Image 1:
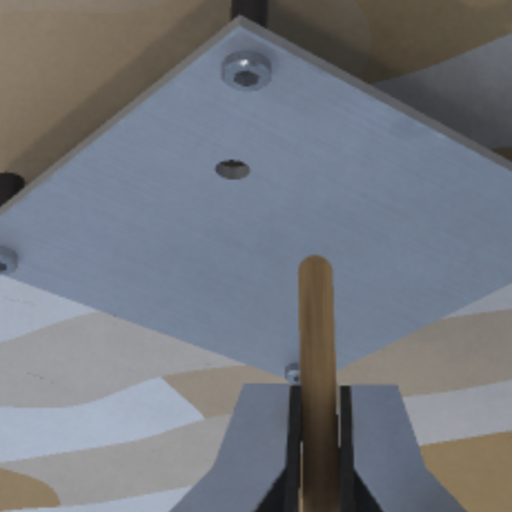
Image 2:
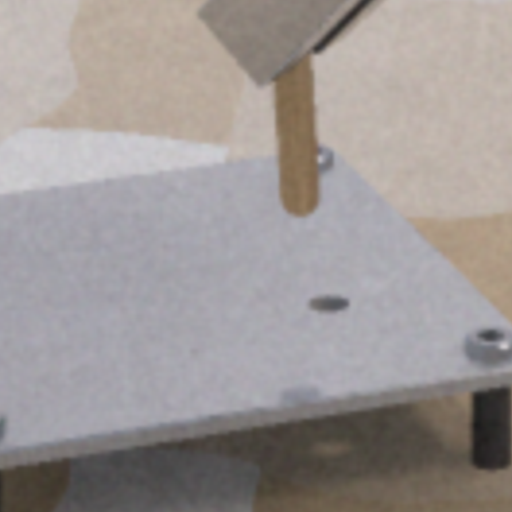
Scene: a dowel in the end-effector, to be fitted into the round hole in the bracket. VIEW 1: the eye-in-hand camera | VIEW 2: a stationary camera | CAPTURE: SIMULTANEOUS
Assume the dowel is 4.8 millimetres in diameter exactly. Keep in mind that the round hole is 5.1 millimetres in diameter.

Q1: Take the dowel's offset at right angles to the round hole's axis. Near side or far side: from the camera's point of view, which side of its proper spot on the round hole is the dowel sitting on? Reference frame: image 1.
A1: Near side
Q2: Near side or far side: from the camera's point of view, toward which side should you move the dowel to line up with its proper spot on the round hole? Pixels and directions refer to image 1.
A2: Far side
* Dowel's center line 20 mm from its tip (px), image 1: x=318, y=392
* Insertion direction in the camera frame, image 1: [0.00, -0.85, 0.53]
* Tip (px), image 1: x=314, y=257
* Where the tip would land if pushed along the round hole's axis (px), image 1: x=316, y=156
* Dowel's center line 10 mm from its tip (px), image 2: x=296, y=136
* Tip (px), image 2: x=301, y=215
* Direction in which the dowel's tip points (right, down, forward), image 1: [-0.03, -0.86, 0.51]
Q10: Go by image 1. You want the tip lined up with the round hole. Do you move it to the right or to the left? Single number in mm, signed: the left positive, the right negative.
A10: 11.9
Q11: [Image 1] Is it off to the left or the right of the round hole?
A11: right
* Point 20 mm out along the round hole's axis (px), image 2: x=326, y=150
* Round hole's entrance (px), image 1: x=232, y=169
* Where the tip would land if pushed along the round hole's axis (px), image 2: x=303, y=344
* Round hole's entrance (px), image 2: x=328, y=303
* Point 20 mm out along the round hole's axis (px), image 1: x=226, y=290
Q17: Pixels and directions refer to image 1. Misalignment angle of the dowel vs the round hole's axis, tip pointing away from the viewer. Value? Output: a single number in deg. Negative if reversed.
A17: -1.4
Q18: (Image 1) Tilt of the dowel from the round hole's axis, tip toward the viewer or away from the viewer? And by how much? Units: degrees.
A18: 1.4° toward
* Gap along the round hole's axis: 16.6 mm
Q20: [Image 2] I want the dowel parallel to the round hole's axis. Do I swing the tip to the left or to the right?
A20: Left
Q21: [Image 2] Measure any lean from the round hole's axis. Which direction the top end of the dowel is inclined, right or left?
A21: It is inclined to the left.
